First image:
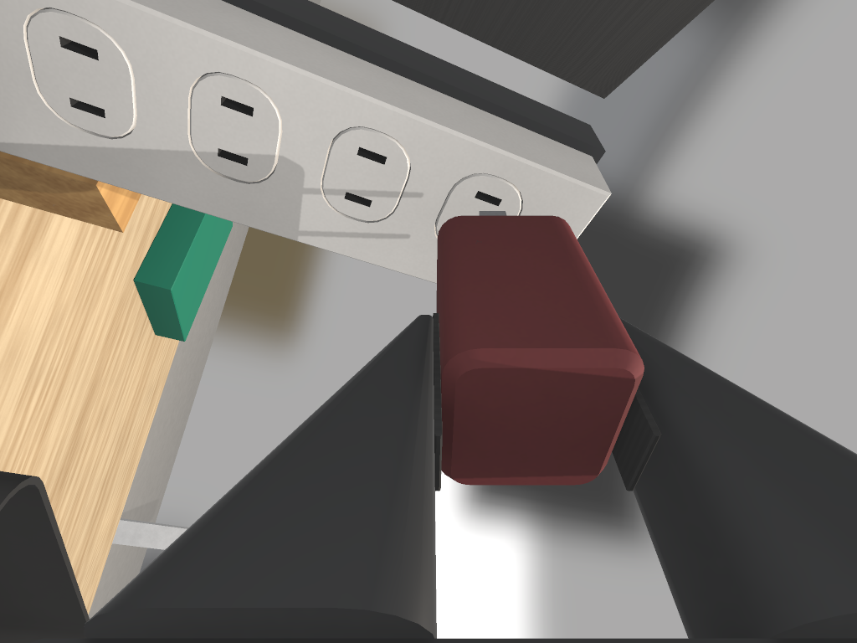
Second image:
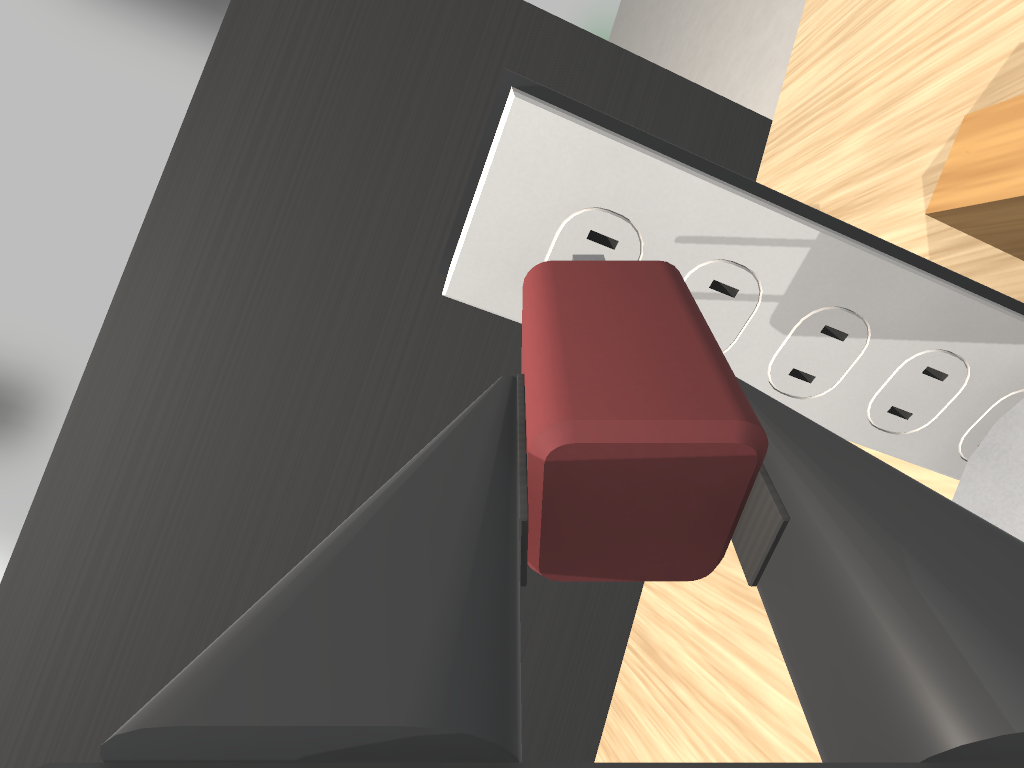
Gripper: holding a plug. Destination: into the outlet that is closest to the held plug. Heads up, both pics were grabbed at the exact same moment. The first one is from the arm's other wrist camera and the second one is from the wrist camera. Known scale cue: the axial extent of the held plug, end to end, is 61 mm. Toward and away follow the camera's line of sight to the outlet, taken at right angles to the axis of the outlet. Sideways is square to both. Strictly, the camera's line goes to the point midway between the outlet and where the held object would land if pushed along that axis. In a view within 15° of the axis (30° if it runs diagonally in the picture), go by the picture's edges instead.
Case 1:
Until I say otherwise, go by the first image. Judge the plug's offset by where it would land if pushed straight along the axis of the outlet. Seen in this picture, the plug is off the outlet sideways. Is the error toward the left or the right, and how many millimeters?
Toward the right, 2.4 mm
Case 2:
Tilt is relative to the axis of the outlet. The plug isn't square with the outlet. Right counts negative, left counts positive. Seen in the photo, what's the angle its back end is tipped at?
-2°
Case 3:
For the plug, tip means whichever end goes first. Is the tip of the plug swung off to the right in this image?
No.
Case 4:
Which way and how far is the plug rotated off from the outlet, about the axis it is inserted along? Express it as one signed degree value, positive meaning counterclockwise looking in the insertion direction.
+21°
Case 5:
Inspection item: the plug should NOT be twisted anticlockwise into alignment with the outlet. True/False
True
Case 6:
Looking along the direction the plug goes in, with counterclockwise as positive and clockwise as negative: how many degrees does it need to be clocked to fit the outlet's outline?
-21°
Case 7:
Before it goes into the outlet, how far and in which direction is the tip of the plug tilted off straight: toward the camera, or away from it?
7° away from the camera
